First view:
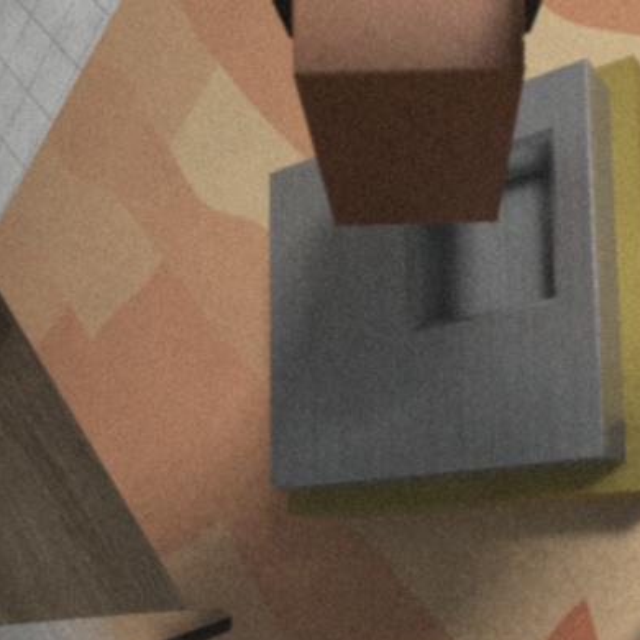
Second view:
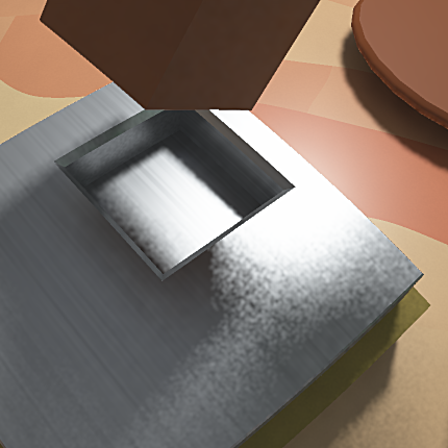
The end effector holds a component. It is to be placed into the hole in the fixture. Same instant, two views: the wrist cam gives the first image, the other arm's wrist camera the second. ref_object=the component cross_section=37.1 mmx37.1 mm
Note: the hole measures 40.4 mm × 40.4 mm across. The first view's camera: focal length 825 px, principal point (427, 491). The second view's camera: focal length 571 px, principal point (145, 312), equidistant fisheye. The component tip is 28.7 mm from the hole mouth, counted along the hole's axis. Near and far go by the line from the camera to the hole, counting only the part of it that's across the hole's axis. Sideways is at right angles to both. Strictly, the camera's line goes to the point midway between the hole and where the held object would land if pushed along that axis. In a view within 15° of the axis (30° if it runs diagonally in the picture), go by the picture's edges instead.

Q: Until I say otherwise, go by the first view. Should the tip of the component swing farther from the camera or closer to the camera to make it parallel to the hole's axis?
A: Closer
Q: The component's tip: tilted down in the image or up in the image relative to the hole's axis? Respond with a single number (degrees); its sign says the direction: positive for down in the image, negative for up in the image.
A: 21
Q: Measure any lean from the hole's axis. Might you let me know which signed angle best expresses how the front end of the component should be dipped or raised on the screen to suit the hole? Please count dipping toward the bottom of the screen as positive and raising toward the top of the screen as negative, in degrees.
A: -21°
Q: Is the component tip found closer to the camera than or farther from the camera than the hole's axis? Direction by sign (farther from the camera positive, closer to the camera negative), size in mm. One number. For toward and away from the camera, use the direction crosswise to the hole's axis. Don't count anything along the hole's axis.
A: 7.8
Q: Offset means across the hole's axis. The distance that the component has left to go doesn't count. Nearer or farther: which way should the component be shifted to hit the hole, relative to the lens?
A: Nearer
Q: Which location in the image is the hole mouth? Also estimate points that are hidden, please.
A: (476, 234)
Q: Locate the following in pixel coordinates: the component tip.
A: (414, 147)
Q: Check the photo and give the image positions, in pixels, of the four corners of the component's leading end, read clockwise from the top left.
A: (333, 73), (492, 69), (497, 223), (335, 226)
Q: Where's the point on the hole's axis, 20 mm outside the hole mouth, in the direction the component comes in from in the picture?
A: (436, 206)
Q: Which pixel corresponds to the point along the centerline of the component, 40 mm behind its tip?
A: (409, 33)
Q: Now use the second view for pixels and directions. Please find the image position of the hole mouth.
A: (174, 172)
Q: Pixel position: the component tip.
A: (148, 64)
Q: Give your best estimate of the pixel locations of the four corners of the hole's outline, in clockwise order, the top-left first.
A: (63, 162), (183, 95), (285, 185), (163, 270)
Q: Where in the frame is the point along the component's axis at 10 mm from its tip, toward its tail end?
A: (167, 26)
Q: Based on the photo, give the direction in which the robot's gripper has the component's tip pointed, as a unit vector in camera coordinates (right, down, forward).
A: [-0.42, 0.65, 0.64]
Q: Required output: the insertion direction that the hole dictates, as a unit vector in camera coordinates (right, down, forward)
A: [-0.01, 0.41, 0.91]
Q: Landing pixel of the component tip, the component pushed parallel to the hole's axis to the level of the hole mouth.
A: (146, 147)
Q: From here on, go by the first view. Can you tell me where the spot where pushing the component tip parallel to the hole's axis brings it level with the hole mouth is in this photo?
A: (474, 194)
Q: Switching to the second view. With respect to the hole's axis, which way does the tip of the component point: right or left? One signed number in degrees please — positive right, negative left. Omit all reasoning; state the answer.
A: -23
